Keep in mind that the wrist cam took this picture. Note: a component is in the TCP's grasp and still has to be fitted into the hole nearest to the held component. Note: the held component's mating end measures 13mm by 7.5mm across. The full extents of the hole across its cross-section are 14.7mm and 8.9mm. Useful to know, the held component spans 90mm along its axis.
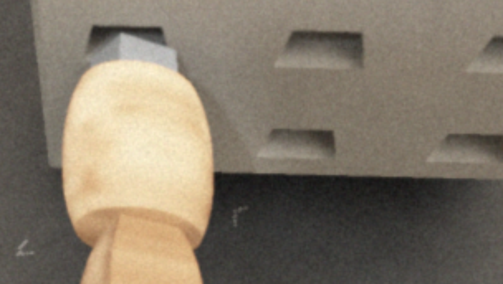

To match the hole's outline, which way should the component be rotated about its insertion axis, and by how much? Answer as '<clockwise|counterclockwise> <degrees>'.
counterclockwise 25
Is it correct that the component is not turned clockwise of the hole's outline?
No
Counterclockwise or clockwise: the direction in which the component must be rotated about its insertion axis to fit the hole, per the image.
counterclockwise
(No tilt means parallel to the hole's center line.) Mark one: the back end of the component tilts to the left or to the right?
right
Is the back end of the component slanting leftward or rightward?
It slants rightward.
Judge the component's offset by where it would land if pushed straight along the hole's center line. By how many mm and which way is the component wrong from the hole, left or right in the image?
1.8 mm right
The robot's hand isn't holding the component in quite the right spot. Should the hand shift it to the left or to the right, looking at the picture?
It should shift it to the left.
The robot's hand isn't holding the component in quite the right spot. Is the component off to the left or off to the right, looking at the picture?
It's off to the right.
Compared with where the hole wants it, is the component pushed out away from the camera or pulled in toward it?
Pushed out
